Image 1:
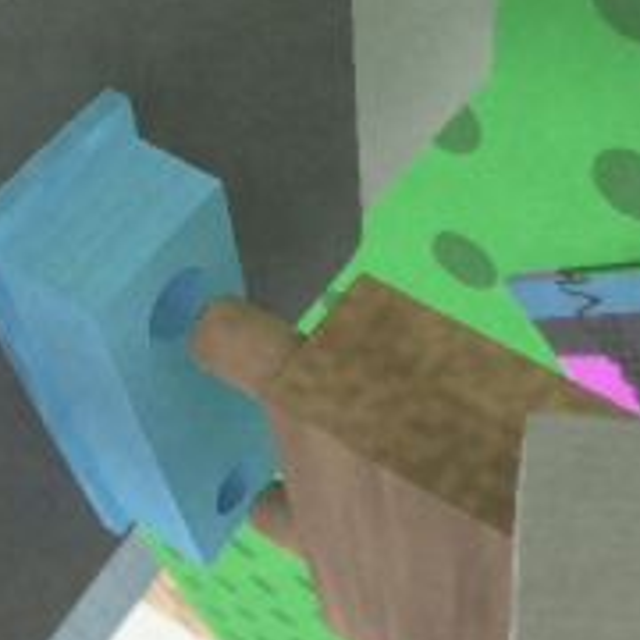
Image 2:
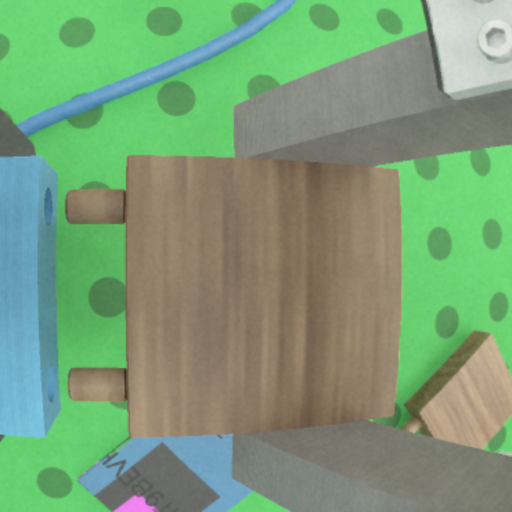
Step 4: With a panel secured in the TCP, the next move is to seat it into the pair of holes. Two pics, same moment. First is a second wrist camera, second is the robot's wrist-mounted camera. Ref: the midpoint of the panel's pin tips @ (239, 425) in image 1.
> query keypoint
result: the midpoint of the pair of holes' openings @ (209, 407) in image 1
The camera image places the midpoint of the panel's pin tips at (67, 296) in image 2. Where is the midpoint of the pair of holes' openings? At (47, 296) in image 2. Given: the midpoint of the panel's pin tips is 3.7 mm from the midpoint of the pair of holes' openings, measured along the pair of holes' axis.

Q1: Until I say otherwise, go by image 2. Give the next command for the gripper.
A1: It's lined up and straight, so slide it straight in.
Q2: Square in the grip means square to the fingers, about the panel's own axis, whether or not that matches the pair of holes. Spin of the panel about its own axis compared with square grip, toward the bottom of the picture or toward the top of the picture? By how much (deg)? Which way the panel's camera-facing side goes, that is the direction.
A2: 0°
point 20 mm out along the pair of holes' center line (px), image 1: (378, 507)
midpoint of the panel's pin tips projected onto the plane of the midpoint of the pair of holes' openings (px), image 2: (47, 296)
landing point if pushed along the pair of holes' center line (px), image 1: (209, 407)
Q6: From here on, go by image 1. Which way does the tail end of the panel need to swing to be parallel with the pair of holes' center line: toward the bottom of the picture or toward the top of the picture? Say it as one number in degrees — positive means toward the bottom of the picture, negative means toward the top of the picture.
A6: 0
